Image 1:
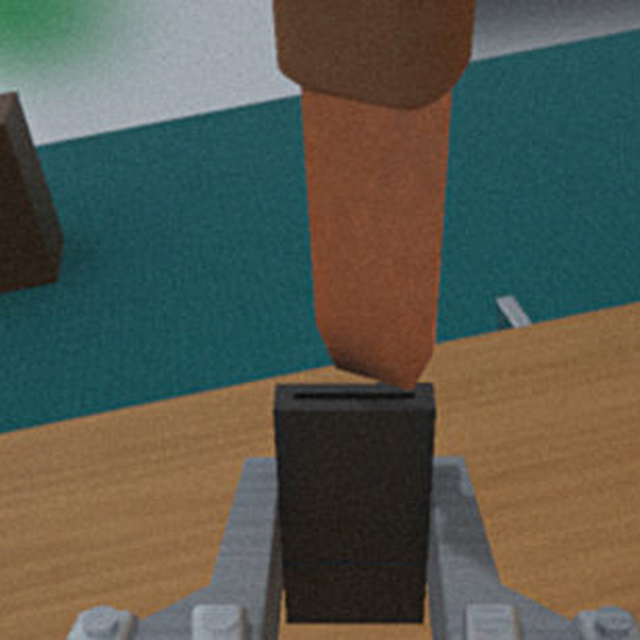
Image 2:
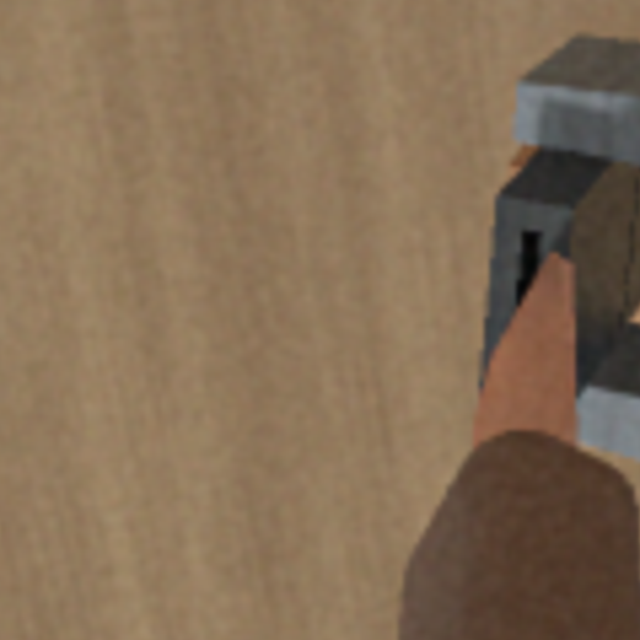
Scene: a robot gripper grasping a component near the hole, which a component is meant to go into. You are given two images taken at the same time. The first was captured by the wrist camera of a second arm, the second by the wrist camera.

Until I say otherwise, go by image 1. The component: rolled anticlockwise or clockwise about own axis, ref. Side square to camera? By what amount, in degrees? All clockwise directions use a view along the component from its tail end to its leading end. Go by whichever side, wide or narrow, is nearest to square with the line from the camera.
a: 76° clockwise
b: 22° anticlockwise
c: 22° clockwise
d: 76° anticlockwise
c

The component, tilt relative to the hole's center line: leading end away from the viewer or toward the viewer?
Away

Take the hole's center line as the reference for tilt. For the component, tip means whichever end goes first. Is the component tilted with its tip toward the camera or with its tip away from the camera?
It's tilted 15° with its tip away from the camera.

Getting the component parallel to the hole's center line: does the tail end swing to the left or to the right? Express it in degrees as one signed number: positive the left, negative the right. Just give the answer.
-1

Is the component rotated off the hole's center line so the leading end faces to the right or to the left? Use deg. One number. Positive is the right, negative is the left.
1

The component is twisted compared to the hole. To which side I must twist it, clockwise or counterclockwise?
Counterclockwise

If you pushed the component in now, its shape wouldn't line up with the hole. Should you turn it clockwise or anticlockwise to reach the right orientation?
Turn it anticlockwise.

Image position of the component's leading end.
(374, 378)

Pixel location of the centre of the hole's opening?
(354, 396)

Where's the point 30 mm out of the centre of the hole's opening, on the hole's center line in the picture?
(353, 196)

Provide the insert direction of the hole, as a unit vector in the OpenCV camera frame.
[0.02, 0.79, 0.61]

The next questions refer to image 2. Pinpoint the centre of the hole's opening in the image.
(523, 321)

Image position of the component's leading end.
(523, 305)

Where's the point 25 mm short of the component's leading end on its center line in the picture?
(521, 420)

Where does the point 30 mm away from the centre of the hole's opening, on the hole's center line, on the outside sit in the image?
(429, 442)

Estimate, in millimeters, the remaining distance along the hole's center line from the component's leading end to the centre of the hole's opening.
3.3 mm

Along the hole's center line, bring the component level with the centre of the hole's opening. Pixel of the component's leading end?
(532, 293)

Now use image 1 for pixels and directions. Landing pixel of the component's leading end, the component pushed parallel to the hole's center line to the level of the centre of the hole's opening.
(374, 398)

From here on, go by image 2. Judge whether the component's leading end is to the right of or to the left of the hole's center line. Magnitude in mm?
0.9 mm right

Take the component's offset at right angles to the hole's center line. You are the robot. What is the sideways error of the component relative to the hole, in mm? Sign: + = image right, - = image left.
+0.9 mm
